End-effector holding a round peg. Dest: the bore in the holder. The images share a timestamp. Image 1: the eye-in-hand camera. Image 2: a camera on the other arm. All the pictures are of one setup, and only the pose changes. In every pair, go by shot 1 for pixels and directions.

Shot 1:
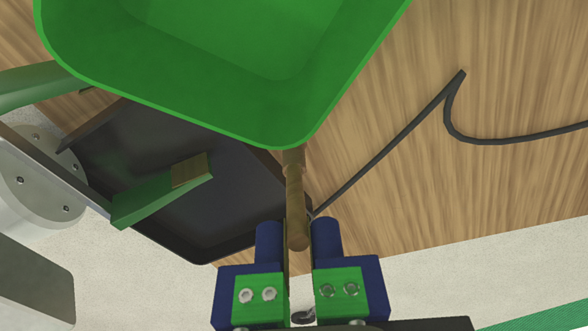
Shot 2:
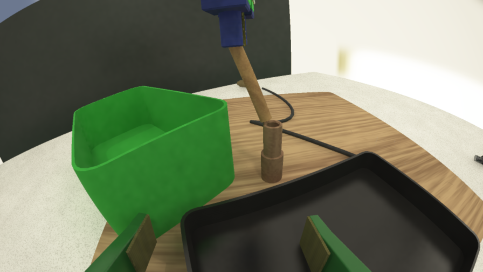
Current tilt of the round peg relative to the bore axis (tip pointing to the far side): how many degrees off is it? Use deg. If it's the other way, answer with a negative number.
19.9

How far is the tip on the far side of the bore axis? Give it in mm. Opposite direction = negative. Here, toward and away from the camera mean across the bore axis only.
-5.1

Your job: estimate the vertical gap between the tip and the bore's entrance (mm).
3.7 mm

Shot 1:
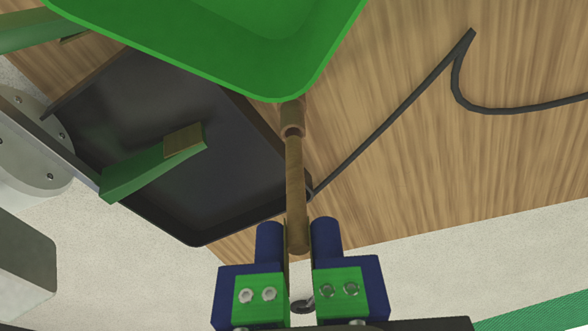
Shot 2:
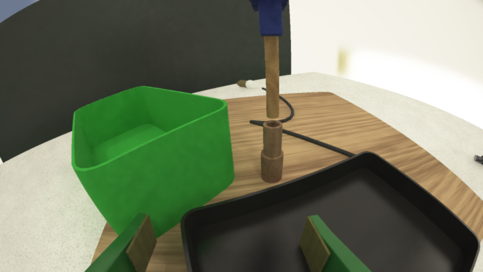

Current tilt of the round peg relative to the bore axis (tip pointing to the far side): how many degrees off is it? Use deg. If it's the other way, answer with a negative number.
0.0

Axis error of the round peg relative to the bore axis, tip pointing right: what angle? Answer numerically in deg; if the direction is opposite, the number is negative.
0.0

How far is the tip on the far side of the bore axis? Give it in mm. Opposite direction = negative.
0.0

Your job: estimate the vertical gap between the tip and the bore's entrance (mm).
6.3 mm

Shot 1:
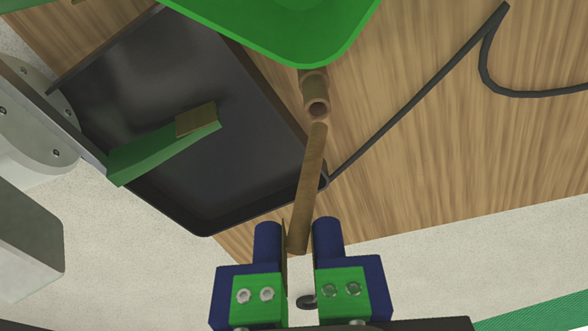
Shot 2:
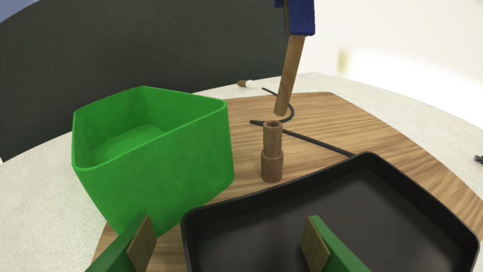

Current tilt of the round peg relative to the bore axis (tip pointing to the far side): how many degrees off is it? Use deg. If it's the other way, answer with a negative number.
-9.7

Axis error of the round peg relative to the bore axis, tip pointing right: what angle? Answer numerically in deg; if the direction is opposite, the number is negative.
14.6

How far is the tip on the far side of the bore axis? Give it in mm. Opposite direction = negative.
5.1

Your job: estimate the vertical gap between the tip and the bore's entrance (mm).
9.1 mm

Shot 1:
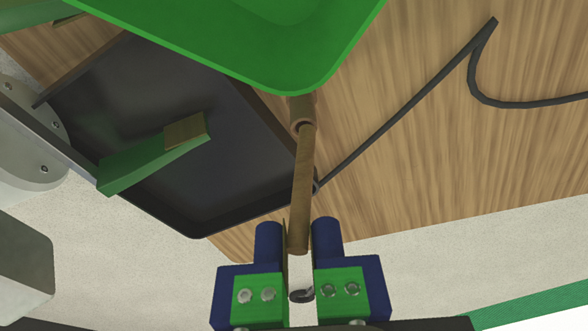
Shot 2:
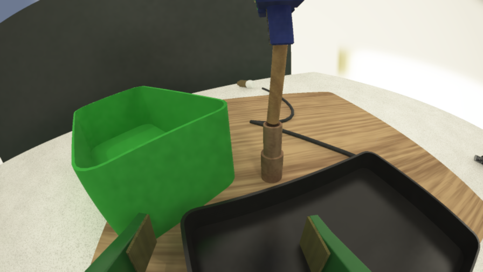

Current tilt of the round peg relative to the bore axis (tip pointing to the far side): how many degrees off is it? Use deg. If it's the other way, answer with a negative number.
-5.5

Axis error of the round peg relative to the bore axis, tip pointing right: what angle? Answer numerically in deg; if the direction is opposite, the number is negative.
7.7

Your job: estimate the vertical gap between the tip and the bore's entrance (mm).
1.4 mm

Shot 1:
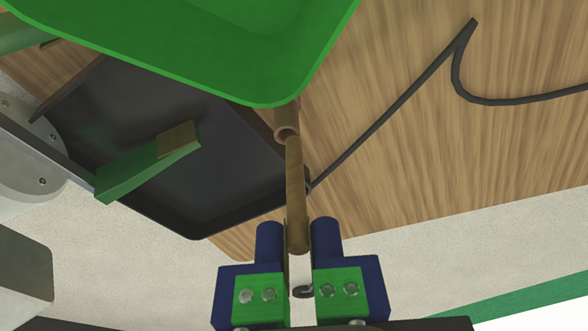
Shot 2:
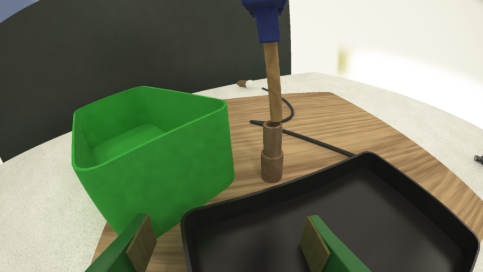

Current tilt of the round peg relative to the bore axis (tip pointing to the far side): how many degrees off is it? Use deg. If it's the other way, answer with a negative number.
3.8

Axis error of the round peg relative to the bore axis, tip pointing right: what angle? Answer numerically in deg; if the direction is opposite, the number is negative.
0.4

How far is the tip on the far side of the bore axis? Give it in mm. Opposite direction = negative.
2.8

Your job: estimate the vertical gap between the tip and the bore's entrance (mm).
2.2 mm

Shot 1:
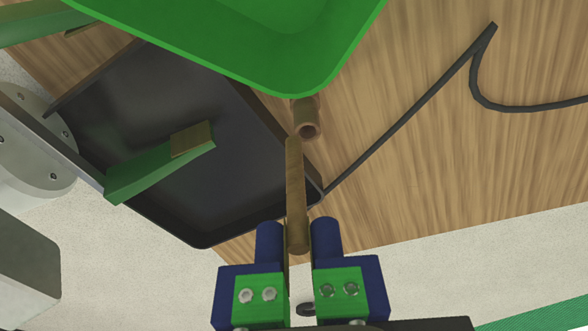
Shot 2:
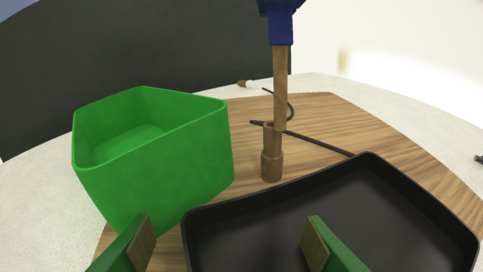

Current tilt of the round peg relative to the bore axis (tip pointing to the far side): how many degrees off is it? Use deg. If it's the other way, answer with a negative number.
0.0

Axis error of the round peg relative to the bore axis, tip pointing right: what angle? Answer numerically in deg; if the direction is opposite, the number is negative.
0.0

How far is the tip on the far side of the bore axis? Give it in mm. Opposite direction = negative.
5.3

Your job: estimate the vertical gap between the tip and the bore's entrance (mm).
0.2 mm
